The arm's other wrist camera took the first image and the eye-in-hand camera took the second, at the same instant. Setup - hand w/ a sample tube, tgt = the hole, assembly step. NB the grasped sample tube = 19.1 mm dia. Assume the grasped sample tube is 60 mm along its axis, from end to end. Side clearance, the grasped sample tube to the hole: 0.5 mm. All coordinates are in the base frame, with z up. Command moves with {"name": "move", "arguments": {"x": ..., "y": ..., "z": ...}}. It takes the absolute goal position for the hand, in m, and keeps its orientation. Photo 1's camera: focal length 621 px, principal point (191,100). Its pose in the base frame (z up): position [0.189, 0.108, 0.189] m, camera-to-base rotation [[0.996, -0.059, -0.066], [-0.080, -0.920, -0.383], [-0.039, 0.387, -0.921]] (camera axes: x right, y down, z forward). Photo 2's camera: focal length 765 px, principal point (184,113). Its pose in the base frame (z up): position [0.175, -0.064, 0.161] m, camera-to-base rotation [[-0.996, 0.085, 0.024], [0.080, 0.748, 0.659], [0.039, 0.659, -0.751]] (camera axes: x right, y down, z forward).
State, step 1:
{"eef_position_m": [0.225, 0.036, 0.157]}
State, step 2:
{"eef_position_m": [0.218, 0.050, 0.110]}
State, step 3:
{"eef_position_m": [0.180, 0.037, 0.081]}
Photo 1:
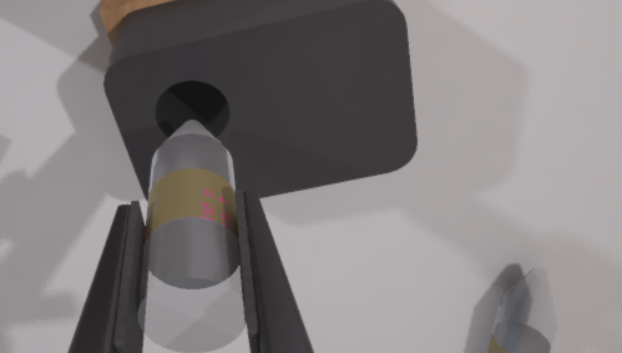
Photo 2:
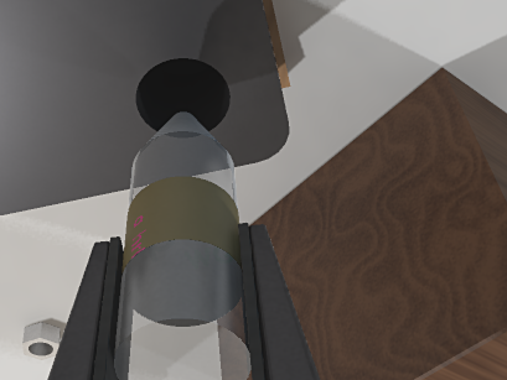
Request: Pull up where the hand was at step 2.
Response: [0.218, 0.050, 0.110]
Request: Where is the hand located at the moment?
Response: [0.180, 0.037, 0.081]
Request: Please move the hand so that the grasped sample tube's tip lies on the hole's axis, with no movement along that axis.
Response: {"name": "move", "arguments": {"x": 0.180, "y": 0.037, "z": 0.081}}
